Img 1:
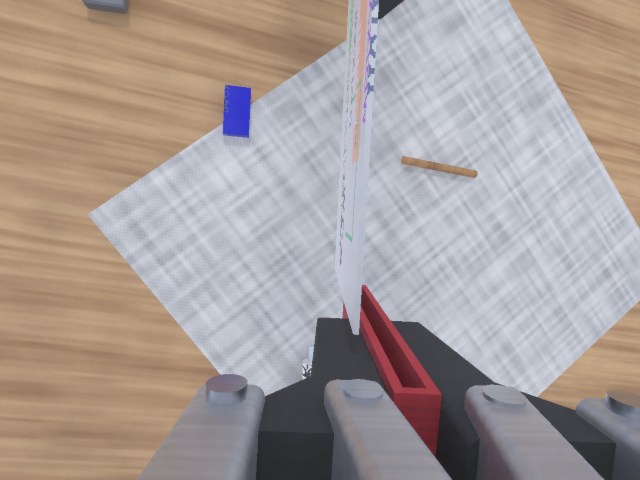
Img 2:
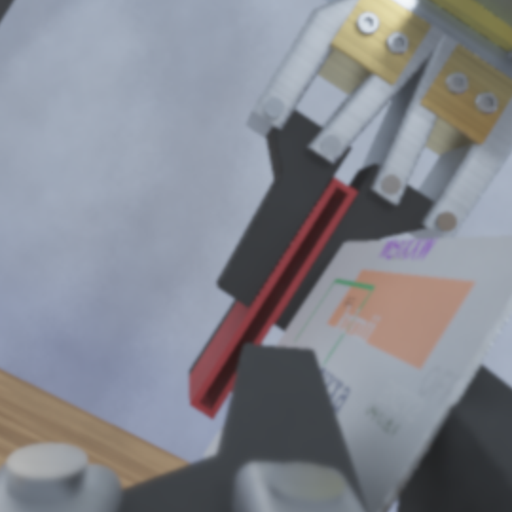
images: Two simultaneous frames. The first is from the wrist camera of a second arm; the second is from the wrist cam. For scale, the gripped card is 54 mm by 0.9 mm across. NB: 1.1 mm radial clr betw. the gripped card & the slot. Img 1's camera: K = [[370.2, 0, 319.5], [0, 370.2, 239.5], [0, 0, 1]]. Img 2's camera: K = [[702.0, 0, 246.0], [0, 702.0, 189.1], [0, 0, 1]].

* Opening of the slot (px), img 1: [374, 318]
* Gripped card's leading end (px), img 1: [342, 292]
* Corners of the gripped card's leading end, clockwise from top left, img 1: [334, 270], [337, 270], [357, 332], [352, 332]
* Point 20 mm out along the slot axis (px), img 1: [382, 221]
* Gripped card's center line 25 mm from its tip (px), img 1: [348, 181]
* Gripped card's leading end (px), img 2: [277, 347]
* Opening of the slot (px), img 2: [275, 295]
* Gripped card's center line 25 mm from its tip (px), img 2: [297, 366]
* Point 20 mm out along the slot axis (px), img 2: [288, 301]
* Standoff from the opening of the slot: 2.8 mm
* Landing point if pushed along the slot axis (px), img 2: [275, 345]
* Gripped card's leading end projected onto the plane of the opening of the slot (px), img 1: [342, 304]
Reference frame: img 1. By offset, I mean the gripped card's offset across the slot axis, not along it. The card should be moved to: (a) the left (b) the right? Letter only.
b
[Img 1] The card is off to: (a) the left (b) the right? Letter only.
a
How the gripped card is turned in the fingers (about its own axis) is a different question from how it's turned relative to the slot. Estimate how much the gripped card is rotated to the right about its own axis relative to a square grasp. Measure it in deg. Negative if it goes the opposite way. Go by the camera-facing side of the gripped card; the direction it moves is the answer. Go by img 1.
-30
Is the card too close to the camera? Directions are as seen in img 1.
No.
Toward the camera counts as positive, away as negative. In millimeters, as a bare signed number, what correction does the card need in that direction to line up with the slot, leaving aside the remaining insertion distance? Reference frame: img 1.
8.0
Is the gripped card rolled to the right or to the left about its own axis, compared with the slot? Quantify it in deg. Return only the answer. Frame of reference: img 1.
1° left
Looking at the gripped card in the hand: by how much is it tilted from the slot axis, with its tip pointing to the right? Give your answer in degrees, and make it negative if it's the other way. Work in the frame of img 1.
1
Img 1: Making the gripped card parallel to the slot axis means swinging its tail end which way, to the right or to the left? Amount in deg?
1° right
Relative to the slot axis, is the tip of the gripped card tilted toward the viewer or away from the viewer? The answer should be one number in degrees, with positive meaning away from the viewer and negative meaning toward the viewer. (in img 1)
0
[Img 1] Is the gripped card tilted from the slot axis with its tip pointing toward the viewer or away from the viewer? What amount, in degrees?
0°
